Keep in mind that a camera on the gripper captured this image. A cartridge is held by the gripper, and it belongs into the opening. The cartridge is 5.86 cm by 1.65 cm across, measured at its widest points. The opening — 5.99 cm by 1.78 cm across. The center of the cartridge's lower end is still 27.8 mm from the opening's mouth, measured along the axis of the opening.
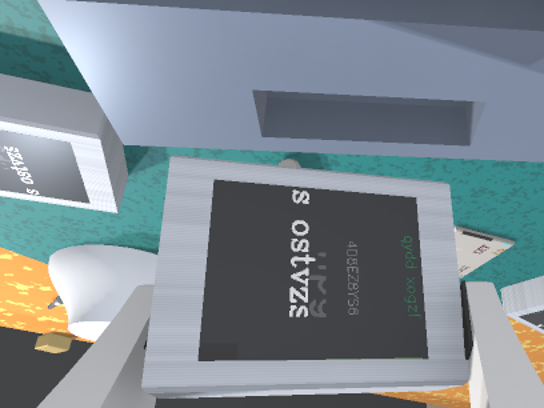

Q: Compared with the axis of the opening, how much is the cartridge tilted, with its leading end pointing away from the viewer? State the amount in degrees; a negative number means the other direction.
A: -7
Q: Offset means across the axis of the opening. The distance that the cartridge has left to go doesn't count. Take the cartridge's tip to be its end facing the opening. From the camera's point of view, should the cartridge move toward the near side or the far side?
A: Toward the far side.
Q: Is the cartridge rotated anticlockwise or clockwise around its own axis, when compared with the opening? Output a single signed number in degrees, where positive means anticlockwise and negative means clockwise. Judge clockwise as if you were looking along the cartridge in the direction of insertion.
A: -11
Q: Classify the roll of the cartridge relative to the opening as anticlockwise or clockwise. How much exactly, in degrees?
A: 11° clockwise
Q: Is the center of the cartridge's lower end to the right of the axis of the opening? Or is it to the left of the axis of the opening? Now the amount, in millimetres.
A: 13.0 mm left
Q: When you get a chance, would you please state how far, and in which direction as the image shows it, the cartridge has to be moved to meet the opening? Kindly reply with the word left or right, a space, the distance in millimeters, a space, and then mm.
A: right 13.0 mm
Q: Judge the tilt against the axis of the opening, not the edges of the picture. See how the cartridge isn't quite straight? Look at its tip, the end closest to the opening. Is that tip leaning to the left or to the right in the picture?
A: Left
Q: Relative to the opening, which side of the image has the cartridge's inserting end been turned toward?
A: Left
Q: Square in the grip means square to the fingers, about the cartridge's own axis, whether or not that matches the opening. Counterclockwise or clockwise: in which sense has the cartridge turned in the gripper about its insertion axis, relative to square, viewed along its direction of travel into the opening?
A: Clockwise
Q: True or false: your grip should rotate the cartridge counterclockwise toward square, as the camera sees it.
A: True
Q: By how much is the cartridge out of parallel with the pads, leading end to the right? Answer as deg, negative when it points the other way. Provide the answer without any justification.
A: -2
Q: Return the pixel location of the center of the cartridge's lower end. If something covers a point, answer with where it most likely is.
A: (315, 185)
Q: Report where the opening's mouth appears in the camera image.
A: (369, 120)
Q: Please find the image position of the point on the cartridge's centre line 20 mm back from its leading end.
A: (314, 269)
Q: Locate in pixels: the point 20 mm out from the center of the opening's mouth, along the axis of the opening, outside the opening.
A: (370, 180)
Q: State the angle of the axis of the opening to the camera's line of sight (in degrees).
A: 48
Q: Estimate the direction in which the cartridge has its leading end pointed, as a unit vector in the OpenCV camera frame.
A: [-0.04, -0.94, 0.35]
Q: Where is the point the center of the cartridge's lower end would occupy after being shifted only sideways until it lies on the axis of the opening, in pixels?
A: (370, 207)
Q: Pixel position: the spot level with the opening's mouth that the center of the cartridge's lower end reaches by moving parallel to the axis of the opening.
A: (320, 94)
